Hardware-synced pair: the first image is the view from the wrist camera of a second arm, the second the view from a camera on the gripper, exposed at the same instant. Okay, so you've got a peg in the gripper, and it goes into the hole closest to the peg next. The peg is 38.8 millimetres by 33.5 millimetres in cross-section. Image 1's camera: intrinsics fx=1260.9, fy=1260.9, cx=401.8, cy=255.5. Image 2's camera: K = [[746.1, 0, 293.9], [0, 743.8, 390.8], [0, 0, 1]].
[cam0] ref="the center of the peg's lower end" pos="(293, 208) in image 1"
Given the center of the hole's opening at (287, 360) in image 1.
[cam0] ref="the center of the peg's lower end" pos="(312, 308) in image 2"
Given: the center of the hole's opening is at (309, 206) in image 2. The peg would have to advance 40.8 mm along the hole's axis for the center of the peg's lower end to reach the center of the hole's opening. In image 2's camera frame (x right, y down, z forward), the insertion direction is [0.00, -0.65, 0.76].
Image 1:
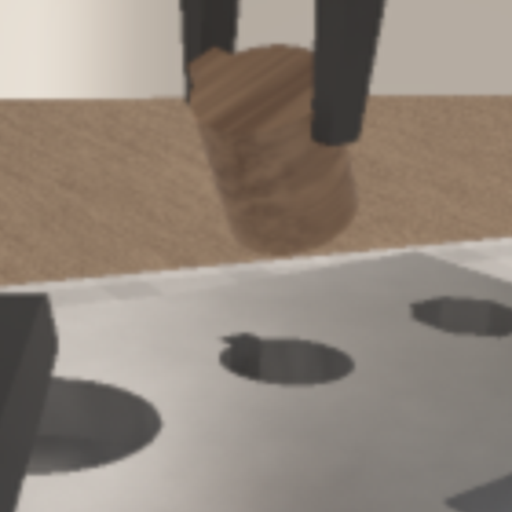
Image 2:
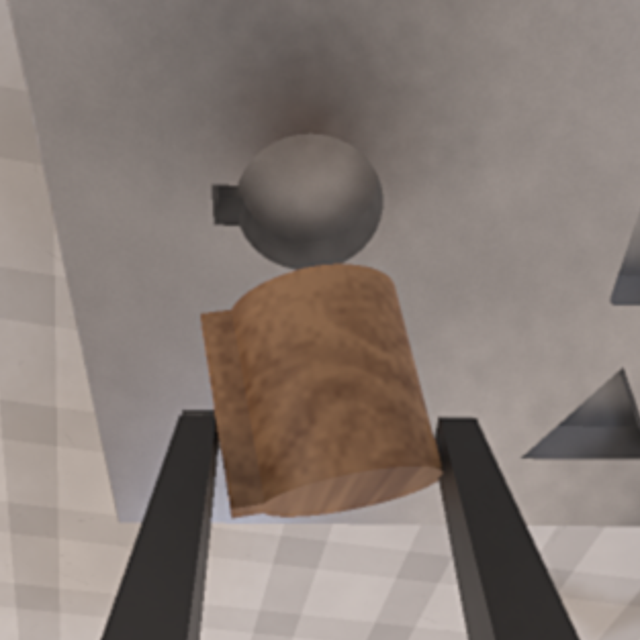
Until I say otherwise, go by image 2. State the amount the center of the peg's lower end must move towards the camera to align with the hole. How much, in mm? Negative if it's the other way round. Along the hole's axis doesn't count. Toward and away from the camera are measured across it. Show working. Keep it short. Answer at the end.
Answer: Image 2: leading end at (312, 308), hole at (309, 206)
Image 1: leading end at (293, 208), hole at (287, 360)
Let g be the gap along the axis, d the offset away from image 2's camera, and s the offset to the right in image 2
s ≈ -0.1 mm
In image 2 it looks 19.5 mm out along the axis: 0.44 g + 0.9 d = 19.5
In image 1 it looks 37.9 mm out along the axis: 0.94 g - 0.25 d - 0.24 s = 37.9
Solving: g = 40.8 mm, d = 1.7 mm
Answer: 1.7
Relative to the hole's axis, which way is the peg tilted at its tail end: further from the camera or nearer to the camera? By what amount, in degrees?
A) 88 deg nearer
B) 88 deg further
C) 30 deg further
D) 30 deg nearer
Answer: C
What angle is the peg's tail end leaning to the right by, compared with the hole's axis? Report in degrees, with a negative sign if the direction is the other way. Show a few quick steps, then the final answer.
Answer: Leading end at (312, 308)
30 mm back along its center line: (343, 452)
If it were straight, that would be at (316, 408)
The difference has a component of 26.7 px to the right
At about 5.7 px/mm, that's 26.7 / 5.7 = 4.7 mm
Its tail end leans asin(4.7 / 30) = 9° that way, so its leading end points to the left
Answer: 9
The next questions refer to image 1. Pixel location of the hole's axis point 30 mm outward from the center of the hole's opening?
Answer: (295, 249)
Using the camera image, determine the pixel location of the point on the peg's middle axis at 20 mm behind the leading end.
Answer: (276, 147)
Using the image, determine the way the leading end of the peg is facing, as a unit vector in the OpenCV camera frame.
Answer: [0.13, 0.71, 0.69]
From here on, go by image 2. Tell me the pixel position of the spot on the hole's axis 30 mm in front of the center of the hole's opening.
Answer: (311, 272)
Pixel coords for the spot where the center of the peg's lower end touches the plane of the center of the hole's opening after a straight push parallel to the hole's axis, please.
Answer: (309, 212)
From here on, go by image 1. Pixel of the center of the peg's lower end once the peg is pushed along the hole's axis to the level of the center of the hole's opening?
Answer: (282, 361)
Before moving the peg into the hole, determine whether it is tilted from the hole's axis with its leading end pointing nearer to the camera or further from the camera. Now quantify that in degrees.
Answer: 29 deg further
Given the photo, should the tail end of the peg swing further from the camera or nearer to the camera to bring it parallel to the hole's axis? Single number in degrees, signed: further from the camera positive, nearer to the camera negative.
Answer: 29
